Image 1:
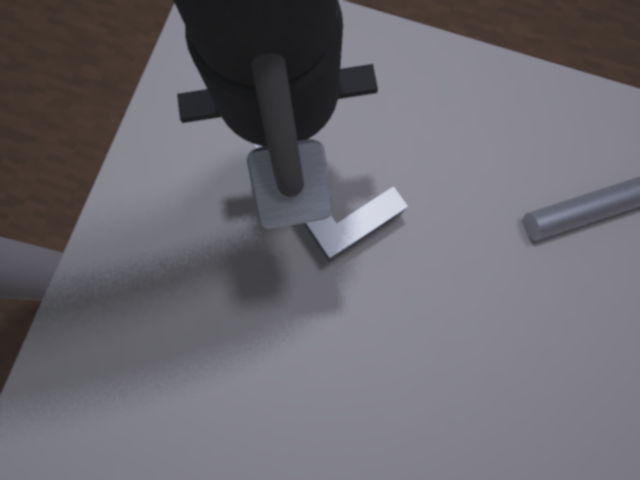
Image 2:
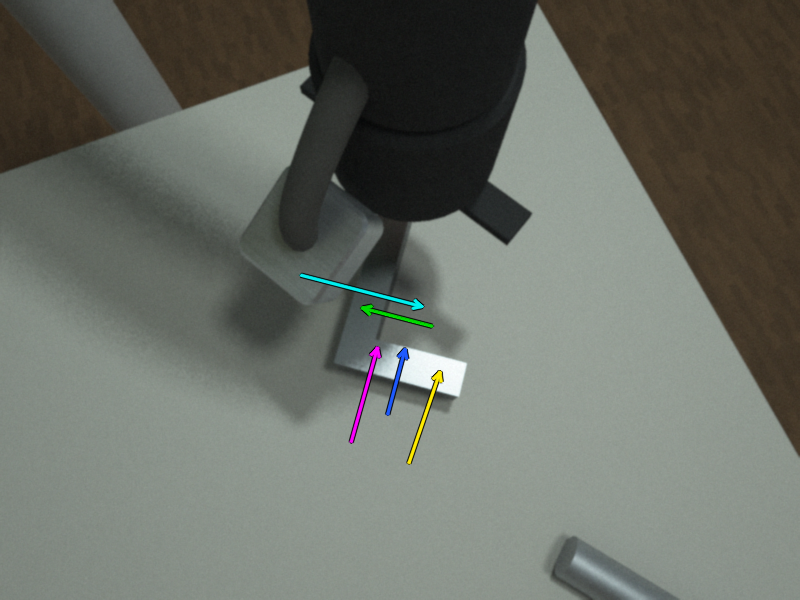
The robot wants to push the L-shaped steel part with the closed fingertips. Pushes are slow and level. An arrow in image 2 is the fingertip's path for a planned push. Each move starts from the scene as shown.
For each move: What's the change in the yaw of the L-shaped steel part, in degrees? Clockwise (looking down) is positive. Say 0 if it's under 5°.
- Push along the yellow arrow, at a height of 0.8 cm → -13
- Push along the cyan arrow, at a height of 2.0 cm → 26
